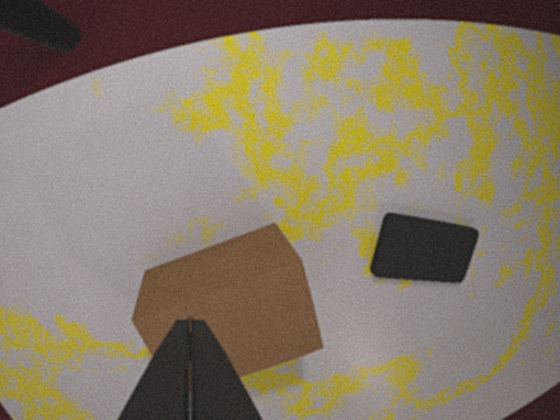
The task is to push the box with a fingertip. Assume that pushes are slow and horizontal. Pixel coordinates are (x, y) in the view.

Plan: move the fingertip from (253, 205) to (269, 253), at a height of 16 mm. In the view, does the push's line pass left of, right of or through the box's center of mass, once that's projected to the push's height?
Right of it

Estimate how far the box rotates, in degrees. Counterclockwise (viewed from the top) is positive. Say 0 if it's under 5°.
-21
